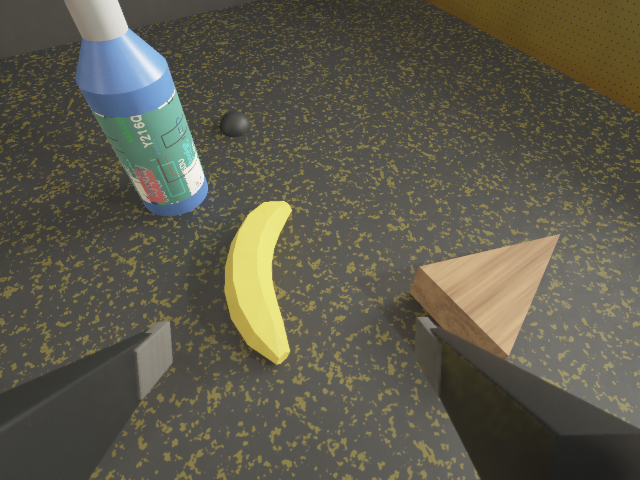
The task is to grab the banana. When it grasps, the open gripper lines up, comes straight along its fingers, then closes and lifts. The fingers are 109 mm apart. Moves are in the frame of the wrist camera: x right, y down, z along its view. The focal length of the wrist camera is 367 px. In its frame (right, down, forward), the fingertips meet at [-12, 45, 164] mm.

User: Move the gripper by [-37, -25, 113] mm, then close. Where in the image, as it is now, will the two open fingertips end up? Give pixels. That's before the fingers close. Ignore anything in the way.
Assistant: [182, 267] and [327, 265]

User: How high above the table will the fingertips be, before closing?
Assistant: 17 mm

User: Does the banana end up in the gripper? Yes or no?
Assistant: Yes
